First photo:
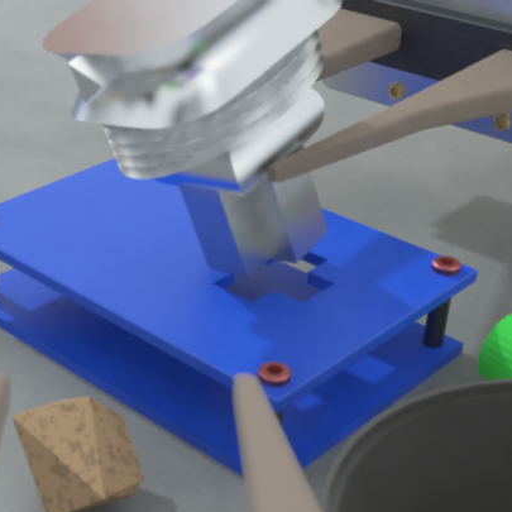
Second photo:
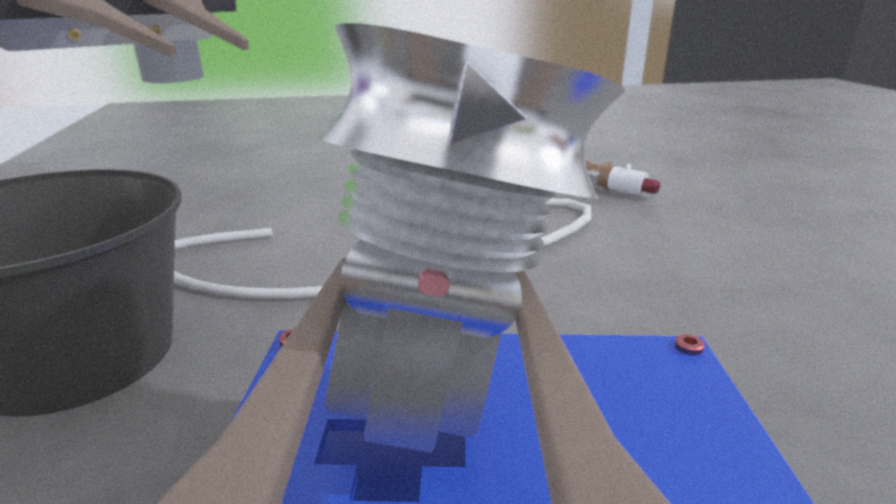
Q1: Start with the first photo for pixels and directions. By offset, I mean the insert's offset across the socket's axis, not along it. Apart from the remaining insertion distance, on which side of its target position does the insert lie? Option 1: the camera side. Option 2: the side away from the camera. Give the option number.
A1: 2

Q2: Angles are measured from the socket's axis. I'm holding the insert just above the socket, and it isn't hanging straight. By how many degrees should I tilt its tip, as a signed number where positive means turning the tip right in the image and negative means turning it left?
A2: -18°

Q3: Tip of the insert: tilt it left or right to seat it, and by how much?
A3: Left by 18°

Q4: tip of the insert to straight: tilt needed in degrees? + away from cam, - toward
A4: -5°

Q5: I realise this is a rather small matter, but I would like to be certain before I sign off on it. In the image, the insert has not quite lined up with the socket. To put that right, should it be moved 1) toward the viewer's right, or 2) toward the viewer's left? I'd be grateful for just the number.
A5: 1

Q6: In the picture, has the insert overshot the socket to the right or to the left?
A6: It has overshot to the left.

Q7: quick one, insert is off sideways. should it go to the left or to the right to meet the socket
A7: to the right

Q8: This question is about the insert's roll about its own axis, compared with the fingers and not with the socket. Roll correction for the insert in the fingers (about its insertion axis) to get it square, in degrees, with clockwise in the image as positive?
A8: 2°
